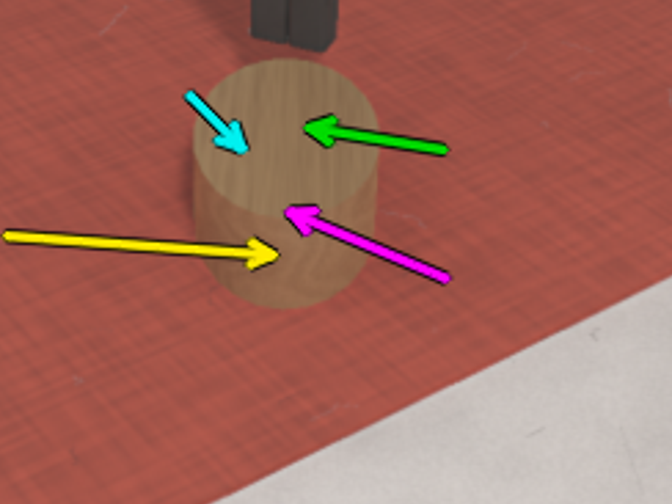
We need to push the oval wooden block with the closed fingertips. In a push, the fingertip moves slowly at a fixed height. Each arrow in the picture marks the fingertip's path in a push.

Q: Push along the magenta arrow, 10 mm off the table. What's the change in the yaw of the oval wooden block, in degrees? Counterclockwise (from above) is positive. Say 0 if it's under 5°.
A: -23
